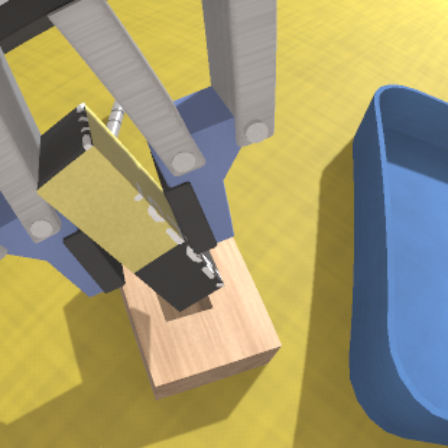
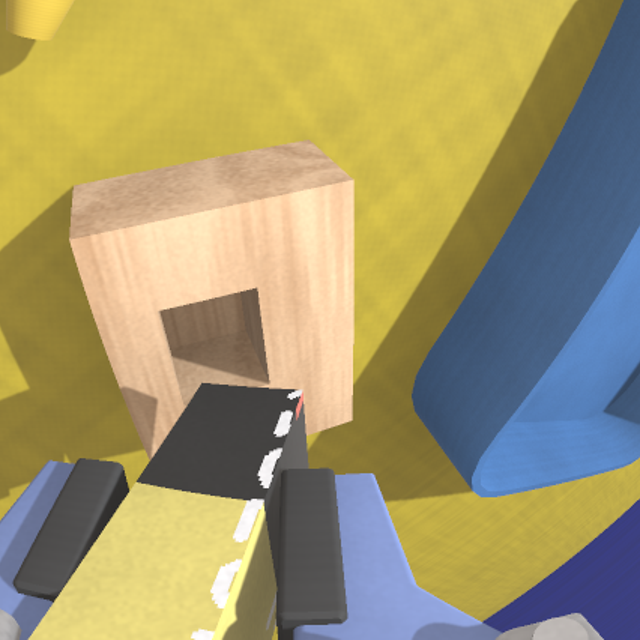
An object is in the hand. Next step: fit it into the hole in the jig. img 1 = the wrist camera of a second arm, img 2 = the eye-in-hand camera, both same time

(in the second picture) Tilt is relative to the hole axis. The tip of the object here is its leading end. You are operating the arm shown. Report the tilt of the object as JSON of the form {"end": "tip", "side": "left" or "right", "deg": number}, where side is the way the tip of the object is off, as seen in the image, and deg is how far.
{"end": "tip", "side": "right", "deg": 27}
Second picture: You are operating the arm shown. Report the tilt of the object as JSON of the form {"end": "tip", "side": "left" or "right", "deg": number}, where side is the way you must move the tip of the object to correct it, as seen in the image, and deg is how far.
{"end": "tip", "side": "left", "deg": 27}
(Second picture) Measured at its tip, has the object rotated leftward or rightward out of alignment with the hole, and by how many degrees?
Rightward, 27°
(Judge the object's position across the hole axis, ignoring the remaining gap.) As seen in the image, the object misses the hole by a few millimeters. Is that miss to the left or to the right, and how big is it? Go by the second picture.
To the right, 1.1 mm
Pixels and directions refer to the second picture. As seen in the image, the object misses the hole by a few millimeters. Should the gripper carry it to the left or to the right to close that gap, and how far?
To the left, 1.1 mm
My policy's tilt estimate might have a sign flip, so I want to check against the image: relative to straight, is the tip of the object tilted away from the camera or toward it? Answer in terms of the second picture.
The tip is tilted away from the camera.
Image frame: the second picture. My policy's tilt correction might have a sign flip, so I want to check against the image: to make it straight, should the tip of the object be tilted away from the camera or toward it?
The tip should be tilted toward the camera.
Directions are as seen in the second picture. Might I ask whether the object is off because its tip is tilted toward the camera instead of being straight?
No
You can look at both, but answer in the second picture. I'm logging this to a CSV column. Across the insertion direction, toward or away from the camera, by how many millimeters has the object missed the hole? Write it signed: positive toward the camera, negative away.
-5.3
